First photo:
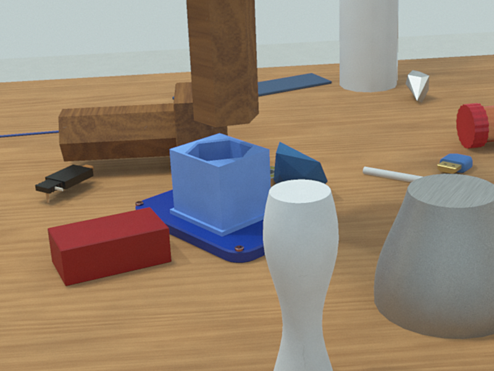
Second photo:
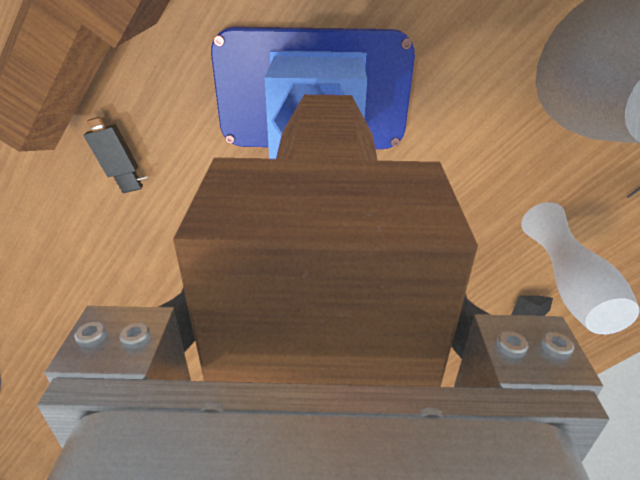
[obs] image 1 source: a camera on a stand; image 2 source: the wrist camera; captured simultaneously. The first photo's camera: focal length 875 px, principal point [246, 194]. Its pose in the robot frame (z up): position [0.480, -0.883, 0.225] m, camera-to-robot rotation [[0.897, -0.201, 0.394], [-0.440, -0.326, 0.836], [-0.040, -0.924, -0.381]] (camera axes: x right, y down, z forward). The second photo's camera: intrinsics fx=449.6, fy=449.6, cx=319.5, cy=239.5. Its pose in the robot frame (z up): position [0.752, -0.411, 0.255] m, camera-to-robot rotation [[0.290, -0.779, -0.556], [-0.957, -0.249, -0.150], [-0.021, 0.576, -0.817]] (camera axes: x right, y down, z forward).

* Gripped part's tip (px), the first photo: [226, 117]
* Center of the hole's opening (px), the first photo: [219, 149]
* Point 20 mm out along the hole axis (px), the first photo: [217, 117]
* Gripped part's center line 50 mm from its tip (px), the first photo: [222, 32]
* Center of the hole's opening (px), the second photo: [315, 122]
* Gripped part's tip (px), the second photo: [327, 134]
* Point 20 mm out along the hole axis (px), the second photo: [314, 138]
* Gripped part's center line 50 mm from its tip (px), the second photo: [326, 191]
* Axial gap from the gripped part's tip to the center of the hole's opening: 20.8 mm
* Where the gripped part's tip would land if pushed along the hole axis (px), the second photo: [327, 117]
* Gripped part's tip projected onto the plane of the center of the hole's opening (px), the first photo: [228, 150]
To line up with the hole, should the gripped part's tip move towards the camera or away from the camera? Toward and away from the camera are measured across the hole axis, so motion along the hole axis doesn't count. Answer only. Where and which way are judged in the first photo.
Away
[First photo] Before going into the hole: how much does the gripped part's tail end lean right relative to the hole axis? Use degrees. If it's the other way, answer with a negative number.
0
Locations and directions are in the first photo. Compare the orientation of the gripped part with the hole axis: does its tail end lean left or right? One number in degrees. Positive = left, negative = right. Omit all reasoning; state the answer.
0
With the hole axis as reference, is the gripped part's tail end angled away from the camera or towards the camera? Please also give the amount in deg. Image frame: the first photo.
0 deg
